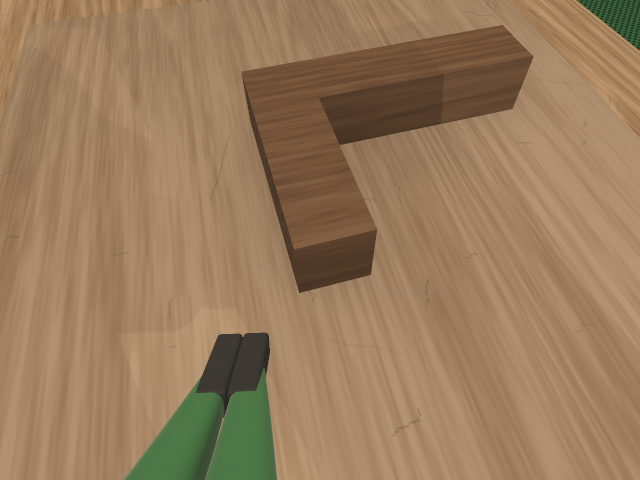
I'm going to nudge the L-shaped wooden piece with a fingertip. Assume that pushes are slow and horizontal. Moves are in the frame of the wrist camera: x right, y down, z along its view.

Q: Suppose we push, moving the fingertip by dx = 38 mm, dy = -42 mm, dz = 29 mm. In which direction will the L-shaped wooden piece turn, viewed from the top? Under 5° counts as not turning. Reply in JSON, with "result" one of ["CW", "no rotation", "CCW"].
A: {"result": "CCW"}
